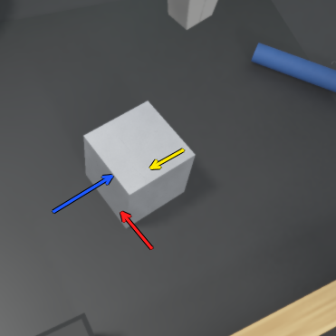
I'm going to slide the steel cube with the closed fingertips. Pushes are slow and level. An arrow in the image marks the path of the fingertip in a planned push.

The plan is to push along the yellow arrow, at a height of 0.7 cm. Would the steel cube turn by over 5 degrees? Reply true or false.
false
